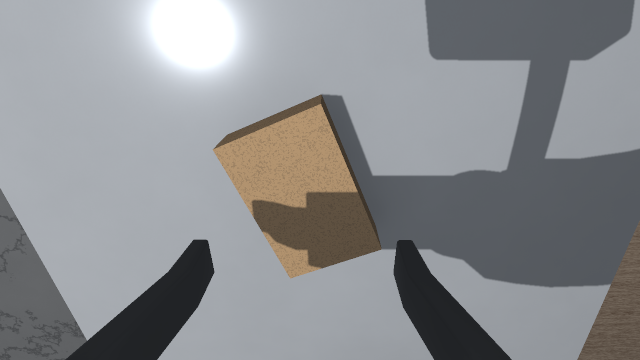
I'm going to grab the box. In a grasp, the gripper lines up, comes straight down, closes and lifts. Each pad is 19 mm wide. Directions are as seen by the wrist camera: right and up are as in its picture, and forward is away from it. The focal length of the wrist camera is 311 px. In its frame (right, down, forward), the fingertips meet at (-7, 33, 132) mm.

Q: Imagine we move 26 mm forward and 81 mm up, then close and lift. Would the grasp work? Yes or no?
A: No

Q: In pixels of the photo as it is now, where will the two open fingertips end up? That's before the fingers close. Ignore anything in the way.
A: (228, 86) and (382, 85)

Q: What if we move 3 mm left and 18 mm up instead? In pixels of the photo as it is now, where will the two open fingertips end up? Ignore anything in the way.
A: (205, 214) and (388, 215)

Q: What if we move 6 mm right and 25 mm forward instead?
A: (239, 244) and (394, 245)
